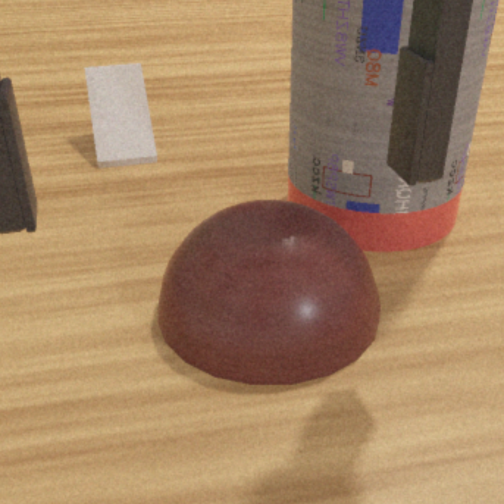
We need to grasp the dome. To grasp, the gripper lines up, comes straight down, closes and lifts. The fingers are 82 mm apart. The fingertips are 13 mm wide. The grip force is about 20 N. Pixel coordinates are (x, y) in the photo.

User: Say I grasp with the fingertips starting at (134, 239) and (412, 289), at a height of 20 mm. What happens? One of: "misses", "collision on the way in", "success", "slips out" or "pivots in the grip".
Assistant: slips out
